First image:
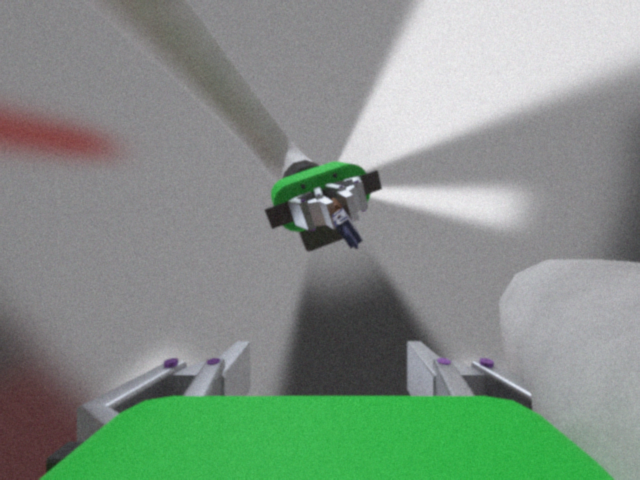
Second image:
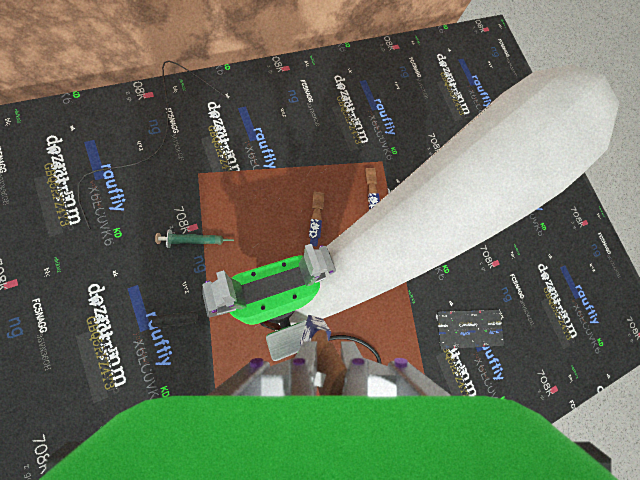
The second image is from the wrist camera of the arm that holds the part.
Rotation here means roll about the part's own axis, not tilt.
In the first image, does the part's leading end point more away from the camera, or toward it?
toward
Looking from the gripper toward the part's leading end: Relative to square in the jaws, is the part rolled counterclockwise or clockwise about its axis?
clockwise
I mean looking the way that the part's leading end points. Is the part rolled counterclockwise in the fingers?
no
